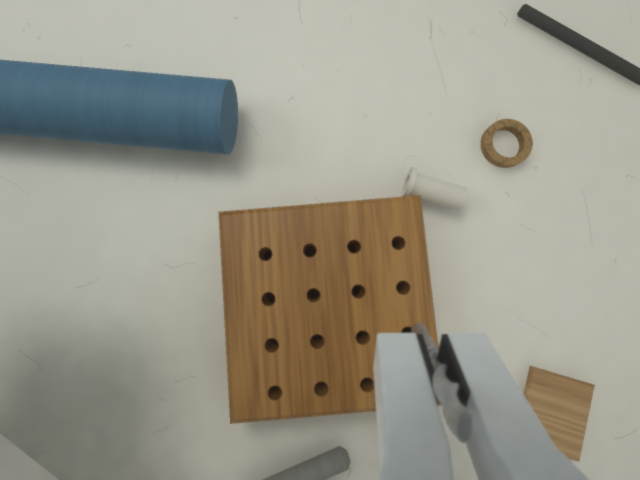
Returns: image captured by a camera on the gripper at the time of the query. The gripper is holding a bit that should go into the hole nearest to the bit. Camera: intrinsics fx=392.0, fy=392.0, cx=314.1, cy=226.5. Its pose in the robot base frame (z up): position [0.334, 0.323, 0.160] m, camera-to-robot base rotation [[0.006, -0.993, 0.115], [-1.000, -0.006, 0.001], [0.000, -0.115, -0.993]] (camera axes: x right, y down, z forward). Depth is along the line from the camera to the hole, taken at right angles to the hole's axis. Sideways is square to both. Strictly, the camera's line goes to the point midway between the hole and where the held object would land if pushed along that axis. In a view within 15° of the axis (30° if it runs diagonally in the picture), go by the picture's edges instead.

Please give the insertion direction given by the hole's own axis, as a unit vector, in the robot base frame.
[0.00, 0.00, -1.00]

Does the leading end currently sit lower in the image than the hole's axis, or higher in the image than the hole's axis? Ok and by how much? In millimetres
3 mm higher

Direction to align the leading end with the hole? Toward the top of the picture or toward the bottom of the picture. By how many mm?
3 mm down

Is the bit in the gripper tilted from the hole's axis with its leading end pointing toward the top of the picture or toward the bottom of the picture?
Up

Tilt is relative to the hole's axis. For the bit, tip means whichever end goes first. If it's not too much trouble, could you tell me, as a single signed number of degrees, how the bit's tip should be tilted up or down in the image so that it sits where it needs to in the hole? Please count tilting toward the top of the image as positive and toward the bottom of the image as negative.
-8.0°

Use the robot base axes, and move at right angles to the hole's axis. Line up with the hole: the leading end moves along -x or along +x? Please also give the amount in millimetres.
3 mm -x

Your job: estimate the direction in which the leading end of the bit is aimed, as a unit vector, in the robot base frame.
[0.06, -0.16, -0.98]

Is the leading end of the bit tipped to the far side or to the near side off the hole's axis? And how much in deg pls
6.2 degrees to the far side

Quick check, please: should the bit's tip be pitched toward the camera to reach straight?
Yes
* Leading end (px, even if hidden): [418, 330]
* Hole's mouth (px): [408, 333]
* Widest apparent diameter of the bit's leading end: 12 px
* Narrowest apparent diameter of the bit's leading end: 11 px
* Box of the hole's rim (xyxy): [400, 326, 415, 341]
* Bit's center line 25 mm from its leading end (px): [428, 350]
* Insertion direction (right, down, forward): [0.00, 0.11, 0.99]
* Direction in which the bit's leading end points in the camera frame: [0.16, 0.05, 0.99]
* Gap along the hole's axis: 13 mm
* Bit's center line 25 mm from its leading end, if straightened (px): [444, 344]
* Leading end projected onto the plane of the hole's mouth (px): [409, 324]
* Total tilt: 10.1 degrees
